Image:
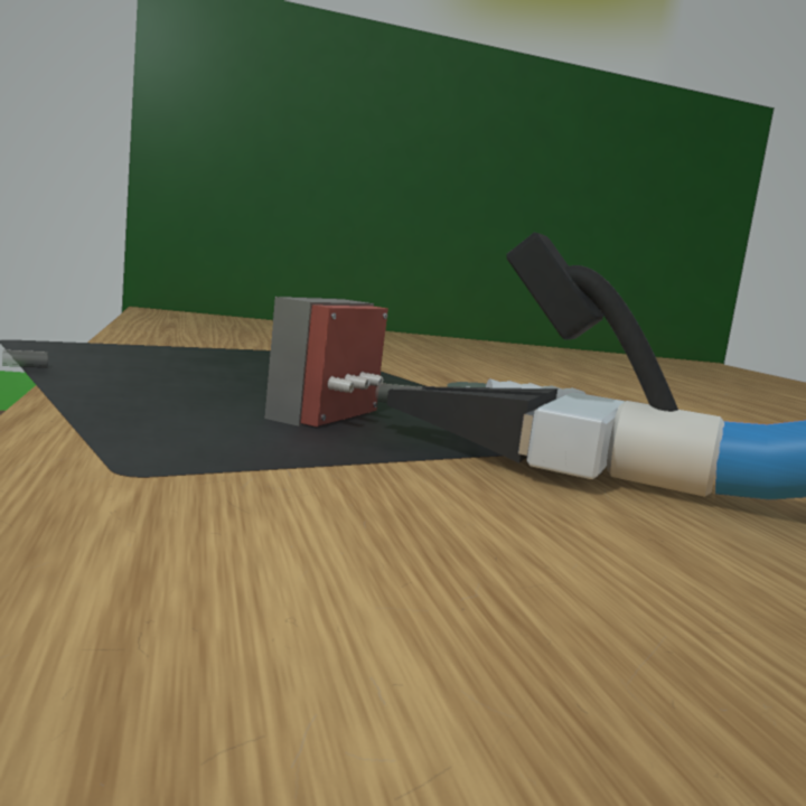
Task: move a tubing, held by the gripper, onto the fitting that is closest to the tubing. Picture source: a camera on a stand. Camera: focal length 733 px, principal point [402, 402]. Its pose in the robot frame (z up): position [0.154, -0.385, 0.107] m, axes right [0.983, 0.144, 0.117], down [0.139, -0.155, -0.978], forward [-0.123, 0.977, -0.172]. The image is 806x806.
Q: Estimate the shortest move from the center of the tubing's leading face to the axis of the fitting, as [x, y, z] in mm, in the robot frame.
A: [0.6, 1.9, 3.6]

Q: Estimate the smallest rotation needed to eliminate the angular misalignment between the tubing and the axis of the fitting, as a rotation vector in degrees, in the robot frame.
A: [1, 4, -2]

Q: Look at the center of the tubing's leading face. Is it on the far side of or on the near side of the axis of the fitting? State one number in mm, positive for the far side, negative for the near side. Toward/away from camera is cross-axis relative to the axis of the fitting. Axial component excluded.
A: -1.3
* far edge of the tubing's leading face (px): [382, 393]

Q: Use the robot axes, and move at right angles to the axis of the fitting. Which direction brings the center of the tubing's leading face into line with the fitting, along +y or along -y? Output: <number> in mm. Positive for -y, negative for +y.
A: -1.9
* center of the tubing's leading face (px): [379, 392]
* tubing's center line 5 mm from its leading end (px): [385, 393]
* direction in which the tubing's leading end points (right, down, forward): [-0.93, -0.10, 0.37]
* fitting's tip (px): [366, 384]
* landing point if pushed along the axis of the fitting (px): [365, 389]
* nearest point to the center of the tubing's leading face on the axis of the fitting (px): [381, 386]

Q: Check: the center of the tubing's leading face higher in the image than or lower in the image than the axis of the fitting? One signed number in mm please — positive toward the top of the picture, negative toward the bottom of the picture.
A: -3.9

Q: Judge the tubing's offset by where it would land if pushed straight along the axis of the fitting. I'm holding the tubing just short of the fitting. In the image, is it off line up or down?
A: down
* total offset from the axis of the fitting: 4.1 mm
